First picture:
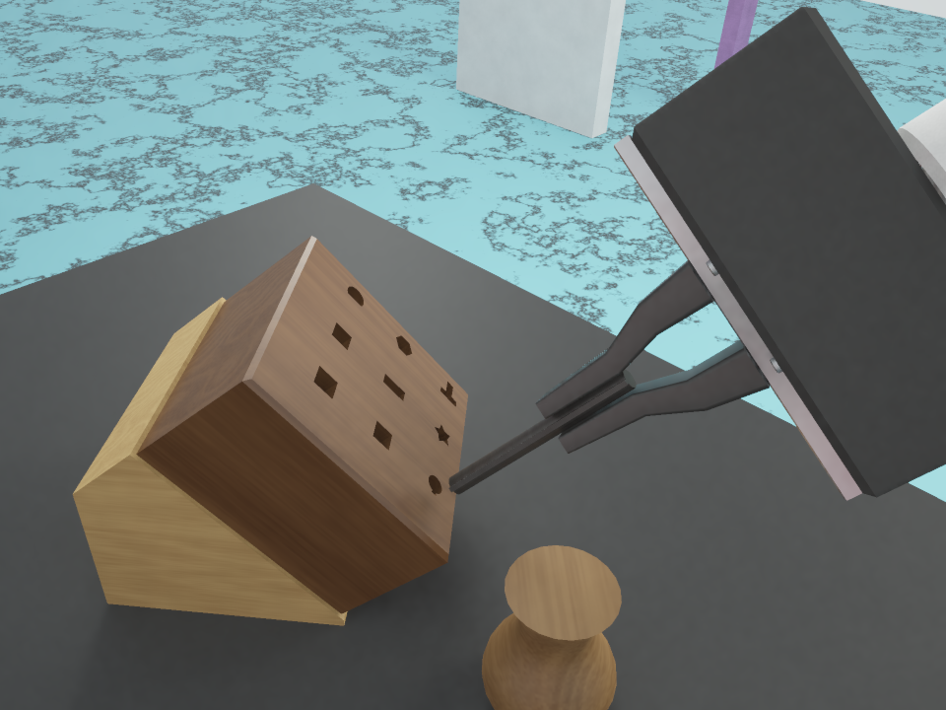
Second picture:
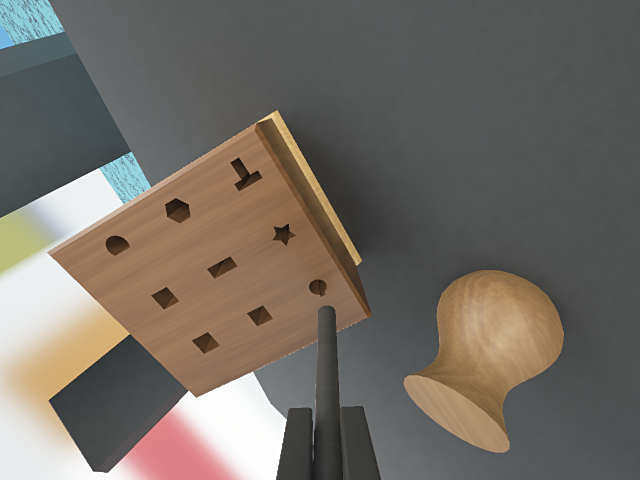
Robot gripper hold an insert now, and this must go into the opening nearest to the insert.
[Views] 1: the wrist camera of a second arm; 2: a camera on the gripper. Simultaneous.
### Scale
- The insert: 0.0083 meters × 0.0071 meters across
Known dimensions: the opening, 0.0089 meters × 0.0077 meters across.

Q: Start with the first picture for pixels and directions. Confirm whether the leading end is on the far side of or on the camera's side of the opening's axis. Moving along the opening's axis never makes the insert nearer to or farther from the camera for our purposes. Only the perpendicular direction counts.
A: camera's side
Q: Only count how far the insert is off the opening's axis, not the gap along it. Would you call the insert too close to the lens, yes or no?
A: Yes
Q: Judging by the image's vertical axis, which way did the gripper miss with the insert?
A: Down
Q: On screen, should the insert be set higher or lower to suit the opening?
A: higher
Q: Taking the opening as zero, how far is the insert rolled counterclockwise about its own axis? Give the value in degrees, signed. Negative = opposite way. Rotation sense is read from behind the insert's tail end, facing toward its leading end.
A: -27.4
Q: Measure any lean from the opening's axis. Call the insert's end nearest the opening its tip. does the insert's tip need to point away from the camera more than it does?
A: no
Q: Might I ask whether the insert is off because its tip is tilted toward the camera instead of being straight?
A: No
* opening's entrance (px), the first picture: [435, 484]
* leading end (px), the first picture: [455, 485]
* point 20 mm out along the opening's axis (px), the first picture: [477, 461]
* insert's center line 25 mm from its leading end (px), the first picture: [506, 454]
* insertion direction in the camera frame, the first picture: [-0.78, 0.47, 0.41]
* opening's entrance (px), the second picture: [317, 287]
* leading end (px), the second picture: [326, 312]
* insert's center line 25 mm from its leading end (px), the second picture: [327, 360]
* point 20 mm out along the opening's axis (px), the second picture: [319, 315]
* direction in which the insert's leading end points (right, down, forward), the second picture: [0.02, -0.44, 0.90]
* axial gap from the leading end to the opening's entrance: 10.3 mm
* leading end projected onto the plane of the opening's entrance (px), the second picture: [325, 297]
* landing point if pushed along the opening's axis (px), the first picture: [433, 497]
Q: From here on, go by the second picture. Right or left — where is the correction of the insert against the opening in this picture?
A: Left
